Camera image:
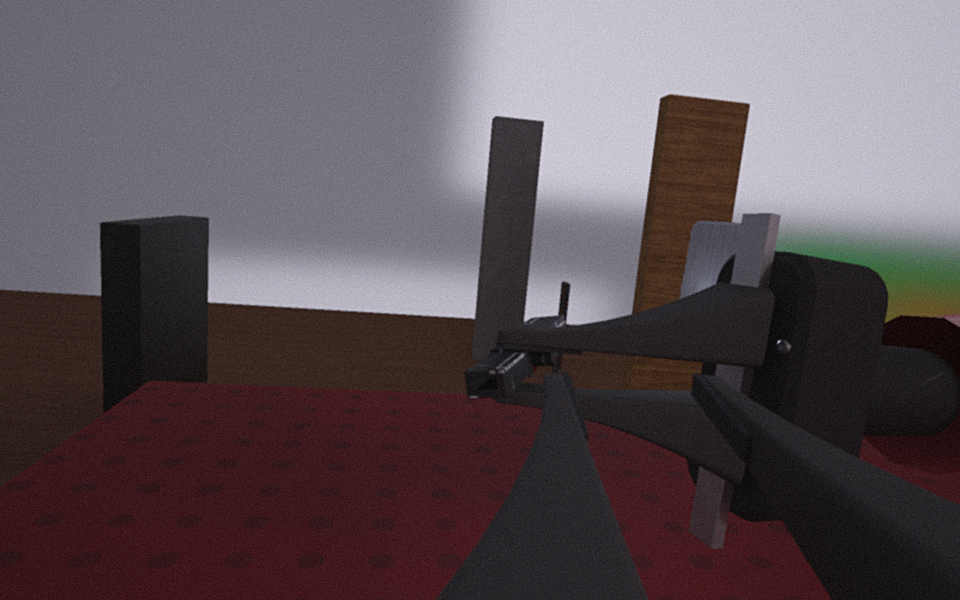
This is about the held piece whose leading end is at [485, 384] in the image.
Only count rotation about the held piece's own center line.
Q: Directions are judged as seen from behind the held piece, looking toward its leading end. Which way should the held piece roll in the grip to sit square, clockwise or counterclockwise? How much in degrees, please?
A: counterclockwise, 14.3 degrees
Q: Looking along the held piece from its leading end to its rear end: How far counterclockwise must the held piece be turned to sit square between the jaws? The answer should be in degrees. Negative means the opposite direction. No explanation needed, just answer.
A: -14.3
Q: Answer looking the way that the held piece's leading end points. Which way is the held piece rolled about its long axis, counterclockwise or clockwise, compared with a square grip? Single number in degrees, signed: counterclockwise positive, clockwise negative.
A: -14.3
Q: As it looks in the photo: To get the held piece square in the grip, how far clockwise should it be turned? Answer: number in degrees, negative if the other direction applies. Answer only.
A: 14.3
